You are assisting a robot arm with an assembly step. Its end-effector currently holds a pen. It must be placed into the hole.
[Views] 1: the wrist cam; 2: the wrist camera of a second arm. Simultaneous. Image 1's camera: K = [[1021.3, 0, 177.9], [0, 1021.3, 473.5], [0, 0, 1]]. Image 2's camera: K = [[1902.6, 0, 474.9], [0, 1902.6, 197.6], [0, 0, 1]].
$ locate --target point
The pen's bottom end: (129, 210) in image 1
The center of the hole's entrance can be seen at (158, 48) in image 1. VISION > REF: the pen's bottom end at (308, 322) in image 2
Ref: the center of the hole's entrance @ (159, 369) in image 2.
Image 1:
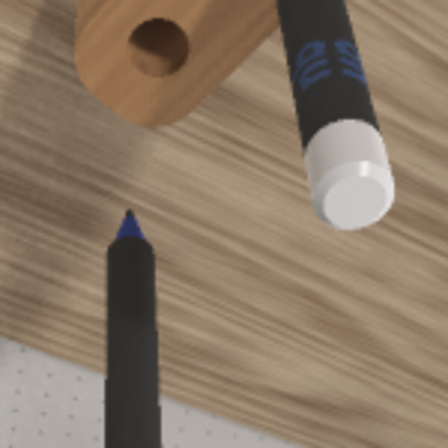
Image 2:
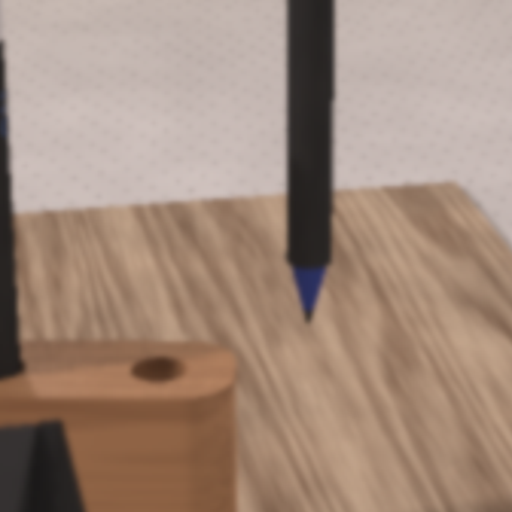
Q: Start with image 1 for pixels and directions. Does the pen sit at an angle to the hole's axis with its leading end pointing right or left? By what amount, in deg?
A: left, 0.6°

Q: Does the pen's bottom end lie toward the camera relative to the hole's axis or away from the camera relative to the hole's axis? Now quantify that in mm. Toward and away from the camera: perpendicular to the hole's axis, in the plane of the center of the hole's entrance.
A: away, 30.1 mm

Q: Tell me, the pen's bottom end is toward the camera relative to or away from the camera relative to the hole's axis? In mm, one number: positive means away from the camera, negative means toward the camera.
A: 30.1

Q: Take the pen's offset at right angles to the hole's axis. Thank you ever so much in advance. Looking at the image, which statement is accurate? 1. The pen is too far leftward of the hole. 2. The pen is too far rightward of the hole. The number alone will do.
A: 1
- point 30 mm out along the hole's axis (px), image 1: (162, 158)
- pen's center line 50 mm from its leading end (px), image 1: (133, 417)
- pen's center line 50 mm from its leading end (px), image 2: (310, 62)
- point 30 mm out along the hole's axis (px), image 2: (155, 211)
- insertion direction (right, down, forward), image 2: [-0.04, 0.93, 0.36]
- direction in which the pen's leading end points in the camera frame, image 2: [-0.04, 0.94, 0.35]
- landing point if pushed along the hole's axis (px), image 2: (308, 331)
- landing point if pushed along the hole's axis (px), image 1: (129, 204)
